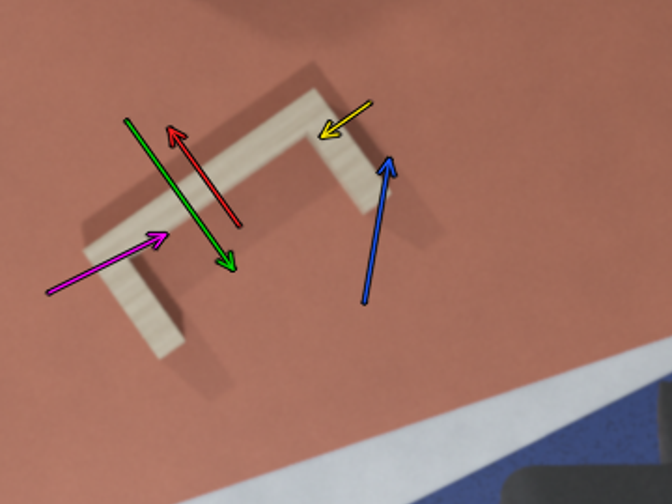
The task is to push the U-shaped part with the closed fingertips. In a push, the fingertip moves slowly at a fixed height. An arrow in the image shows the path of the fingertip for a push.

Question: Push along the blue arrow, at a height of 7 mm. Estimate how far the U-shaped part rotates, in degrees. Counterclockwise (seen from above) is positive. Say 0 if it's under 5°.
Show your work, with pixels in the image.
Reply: The push goes from (364, 302) to (389, 159).
In the image, it goes mostly up.
The center of mass is at (223, 205).
The push's line passes right of the center of mass.
Pushing up, right of the center of mass, turns it counterclockwise.
Answer: 10
